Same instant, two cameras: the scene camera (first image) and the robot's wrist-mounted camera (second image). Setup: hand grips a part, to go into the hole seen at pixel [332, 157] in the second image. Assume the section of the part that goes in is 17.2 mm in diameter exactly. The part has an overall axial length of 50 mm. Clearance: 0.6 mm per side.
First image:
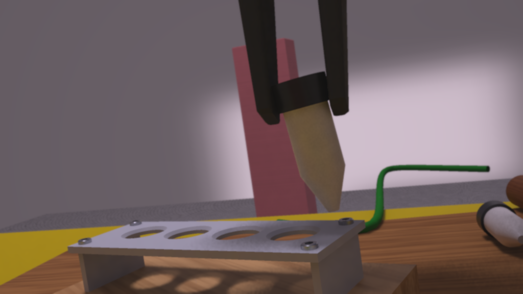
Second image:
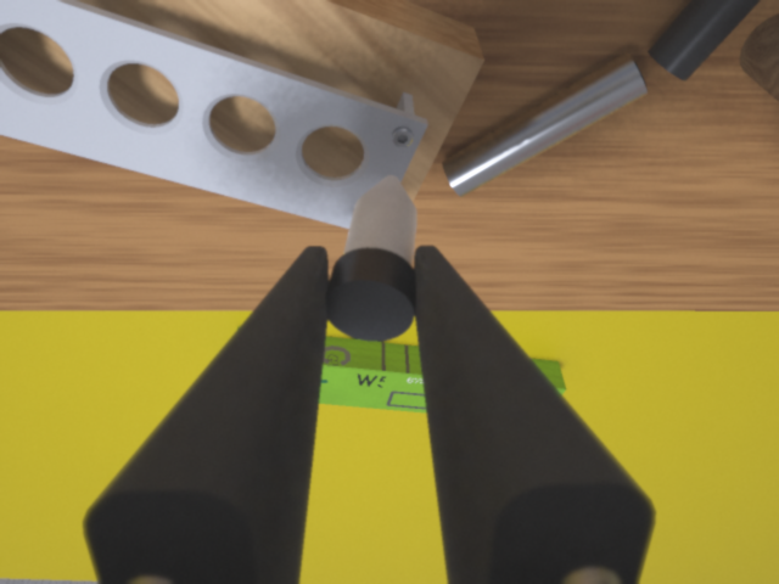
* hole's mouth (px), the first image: (293, 232)
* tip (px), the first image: (333, 210)
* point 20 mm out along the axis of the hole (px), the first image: (286, 181)
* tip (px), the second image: (391, 181)
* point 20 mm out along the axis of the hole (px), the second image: (329, 199)
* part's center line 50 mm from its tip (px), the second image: (368, 310)
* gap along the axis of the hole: 7.8 mm
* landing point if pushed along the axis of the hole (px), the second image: (390, 165)
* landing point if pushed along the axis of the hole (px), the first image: (336, 230)
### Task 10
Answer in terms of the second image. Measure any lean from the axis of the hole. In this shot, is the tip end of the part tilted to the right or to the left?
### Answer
It's tilted to the right.
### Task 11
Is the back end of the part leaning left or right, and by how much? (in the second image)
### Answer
Left, 7.5°
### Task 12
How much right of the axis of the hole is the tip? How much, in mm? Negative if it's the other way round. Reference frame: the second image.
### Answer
17.0
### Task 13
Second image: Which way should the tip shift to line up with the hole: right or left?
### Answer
left
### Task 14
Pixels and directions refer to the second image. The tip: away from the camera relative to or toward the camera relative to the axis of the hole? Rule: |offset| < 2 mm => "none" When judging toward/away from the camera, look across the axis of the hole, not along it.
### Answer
away
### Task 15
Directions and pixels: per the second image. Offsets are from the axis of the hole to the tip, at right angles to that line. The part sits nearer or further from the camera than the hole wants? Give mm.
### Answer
Further, 2.5 mm.
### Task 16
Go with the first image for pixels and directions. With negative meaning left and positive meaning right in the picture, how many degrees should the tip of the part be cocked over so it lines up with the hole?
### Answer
-7.5°
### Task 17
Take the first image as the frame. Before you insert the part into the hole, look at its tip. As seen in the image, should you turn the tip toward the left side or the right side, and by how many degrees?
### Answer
The left side, 7.5 degrees
